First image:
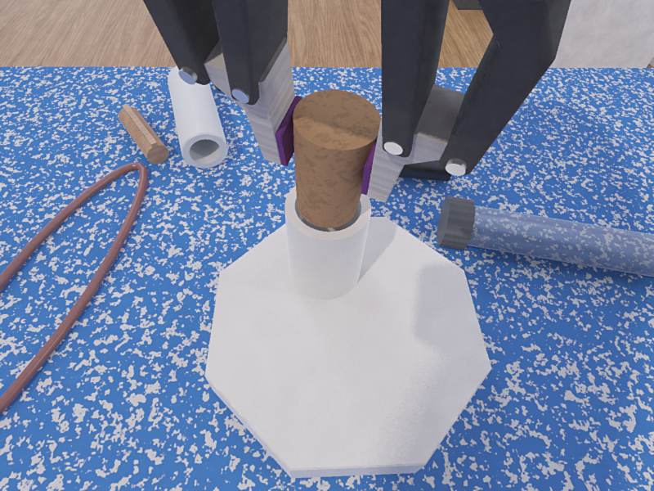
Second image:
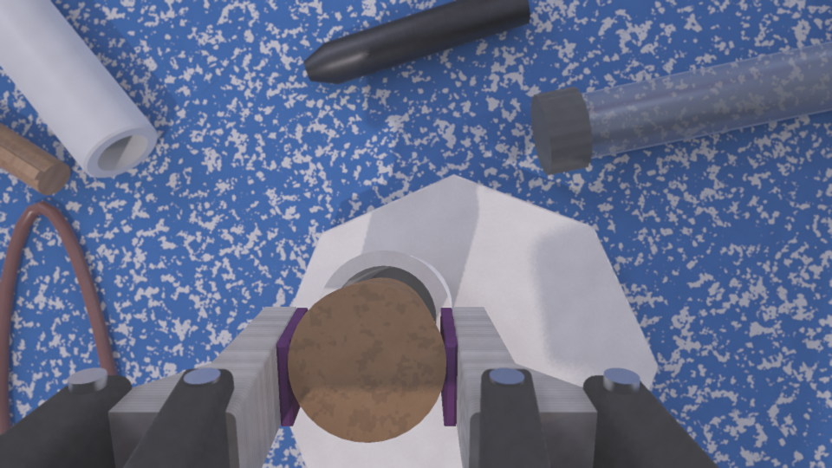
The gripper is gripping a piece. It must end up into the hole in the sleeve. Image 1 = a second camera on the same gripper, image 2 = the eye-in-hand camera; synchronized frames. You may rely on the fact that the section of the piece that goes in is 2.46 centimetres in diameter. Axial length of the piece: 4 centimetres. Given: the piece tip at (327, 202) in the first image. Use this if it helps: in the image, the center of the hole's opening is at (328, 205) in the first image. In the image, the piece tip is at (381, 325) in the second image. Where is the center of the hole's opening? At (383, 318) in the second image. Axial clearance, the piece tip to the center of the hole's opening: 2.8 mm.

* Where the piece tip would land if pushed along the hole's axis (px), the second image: (383, 324)
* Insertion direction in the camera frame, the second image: [0.06, 0.06, 1.00]
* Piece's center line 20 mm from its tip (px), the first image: (331, 165)

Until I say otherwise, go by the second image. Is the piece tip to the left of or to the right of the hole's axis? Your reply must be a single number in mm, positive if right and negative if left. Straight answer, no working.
-0.1

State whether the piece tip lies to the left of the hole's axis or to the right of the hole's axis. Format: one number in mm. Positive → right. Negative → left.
-0.1

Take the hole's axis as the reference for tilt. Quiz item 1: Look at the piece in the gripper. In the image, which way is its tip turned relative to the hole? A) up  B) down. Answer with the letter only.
A

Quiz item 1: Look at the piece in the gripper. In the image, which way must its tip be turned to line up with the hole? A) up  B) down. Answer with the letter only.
B
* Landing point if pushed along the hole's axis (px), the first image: (326, 208)
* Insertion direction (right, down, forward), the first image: [-0.05, 0.61, 0.79]
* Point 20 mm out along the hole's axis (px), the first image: (330, 166)

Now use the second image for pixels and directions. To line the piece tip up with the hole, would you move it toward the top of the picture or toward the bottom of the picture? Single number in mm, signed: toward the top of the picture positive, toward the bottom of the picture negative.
1.4

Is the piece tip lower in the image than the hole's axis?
Yes

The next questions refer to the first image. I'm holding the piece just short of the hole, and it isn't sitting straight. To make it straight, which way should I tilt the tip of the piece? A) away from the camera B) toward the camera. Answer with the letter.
B

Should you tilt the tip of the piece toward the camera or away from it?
toward
